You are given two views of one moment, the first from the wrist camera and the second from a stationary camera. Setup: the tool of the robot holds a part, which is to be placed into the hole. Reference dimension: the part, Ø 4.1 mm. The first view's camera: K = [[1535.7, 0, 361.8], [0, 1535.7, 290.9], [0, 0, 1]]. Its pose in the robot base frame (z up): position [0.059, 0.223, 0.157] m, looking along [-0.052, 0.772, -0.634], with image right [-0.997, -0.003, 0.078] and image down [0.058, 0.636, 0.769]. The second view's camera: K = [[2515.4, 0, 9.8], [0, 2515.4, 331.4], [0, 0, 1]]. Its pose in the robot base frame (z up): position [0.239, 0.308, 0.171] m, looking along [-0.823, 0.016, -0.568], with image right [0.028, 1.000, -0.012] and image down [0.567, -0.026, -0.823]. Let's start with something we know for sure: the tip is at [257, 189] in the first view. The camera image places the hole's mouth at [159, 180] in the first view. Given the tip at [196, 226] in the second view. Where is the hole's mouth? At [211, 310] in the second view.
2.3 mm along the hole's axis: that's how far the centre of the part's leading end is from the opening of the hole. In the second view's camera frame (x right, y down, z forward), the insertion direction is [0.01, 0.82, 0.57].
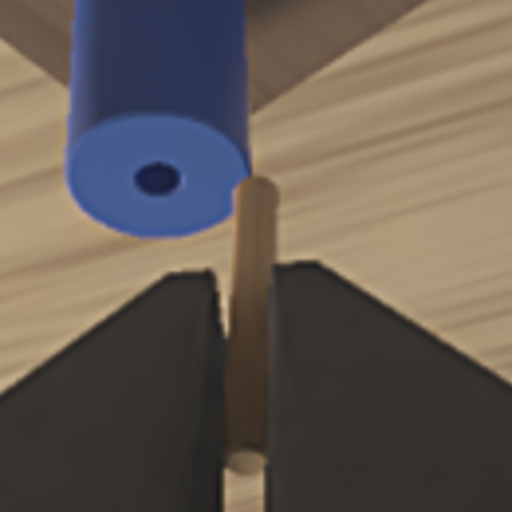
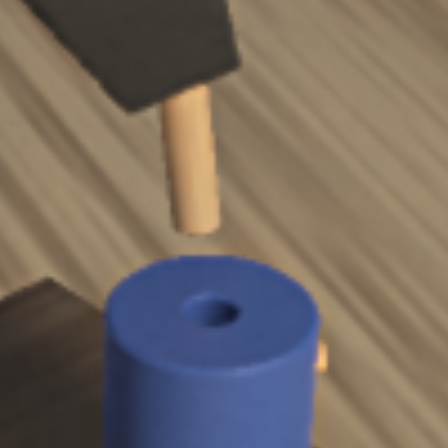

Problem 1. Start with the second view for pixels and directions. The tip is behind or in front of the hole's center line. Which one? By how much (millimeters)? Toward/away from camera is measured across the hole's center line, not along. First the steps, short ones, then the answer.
The second view: tip at [196, 226], hole at [211, 310]
The first view: tip at [257, 189], hole at [159, 180]
Let g be the gap along the axis, d the offset away from the second view's camera, and s the offset to the right in the second view
s ≈ -1.5 mm
In the second view it looks 7.0 mm out along the axis: 0.83 g + 0.56 d = 7.0
In the first view it looks 9.1 mm across the axis (right is positive): 1.0 d - 0.01 s = 9.1
Solving: g = 2.3 mm, d = 9.1 mm
Final answer: behind, 9.1 mm
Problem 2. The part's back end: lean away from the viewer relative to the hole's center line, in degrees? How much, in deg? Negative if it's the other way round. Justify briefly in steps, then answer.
If it were straight, the part would be seen about 58° from end-on
It's seen about 54° from end-on
Its back end leans 58 - 54 = 4° toward the viewer, so its tip points away from the viewer
Final answer: -4
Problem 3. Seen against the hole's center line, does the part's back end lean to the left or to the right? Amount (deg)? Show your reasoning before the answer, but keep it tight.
Tip at [196, 226]
10 mm back along its center line: [185, 126]
If it were straight, that would be at [200, 122]
The difference has a component of 14.5 px to the left
At about 12.32 px/mm, that's 14.5 / 12.32 = 1.2 mm
Its back end leans asin(1.2 / 10) = 7° that way, so its tip points to the right
Final answer: left, 7 degrees
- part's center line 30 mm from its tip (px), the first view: [247, 431]
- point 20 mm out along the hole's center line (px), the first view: [157, 348]
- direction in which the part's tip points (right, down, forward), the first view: [-0.03, -0.69, 0.73]
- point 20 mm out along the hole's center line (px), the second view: [220, 94]
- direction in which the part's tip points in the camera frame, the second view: [0.13, 0.78, 0.61]
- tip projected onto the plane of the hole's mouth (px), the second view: [196, 249]
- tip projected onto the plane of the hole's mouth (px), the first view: [256, 171]
